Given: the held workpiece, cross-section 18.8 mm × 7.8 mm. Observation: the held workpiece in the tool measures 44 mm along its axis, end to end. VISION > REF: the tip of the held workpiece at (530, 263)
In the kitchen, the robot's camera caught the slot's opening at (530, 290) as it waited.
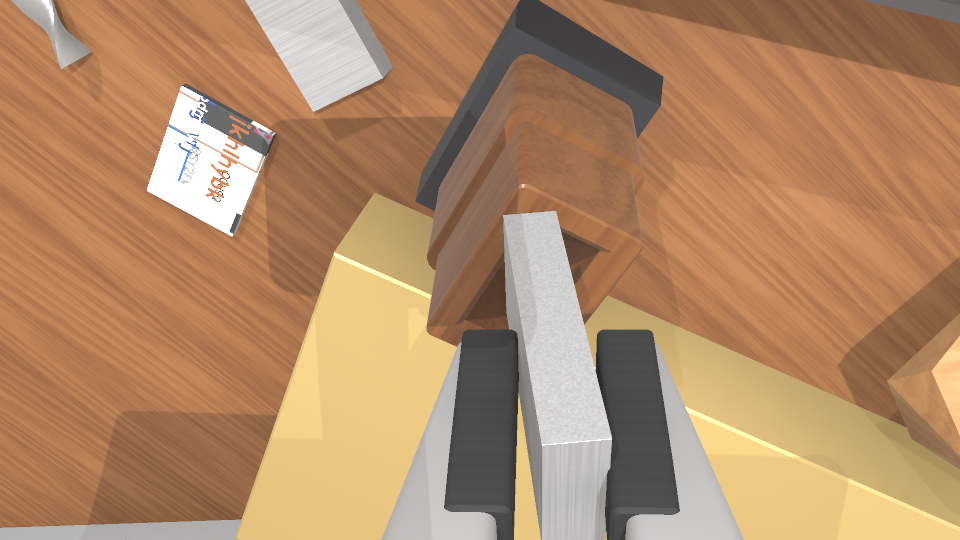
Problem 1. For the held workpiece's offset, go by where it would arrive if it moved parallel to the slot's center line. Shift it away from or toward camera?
Away

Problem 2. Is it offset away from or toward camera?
Toward

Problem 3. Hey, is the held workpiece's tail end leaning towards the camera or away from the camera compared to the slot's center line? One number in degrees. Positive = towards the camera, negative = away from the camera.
-4

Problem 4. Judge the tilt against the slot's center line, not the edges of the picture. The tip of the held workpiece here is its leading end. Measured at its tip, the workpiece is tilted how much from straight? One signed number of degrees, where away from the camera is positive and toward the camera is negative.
-4°

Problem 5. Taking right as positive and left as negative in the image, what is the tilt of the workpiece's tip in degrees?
-8°

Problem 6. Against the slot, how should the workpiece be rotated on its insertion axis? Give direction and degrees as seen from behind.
Clockwise 30°

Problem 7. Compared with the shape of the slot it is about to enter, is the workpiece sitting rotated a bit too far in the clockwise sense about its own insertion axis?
No

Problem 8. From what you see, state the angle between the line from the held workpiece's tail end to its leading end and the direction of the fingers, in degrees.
8

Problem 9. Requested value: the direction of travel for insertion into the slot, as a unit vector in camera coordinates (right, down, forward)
[0.05, -0.57, 0.82]

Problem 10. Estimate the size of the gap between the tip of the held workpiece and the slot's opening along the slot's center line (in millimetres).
3.7

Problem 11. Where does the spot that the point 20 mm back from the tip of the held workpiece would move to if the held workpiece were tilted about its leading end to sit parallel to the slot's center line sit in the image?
(528, 346)

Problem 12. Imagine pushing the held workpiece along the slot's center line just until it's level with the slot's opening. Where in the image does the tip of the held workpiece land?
(530, 249)

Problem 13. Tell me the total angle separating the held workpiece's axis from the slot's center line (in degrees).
8
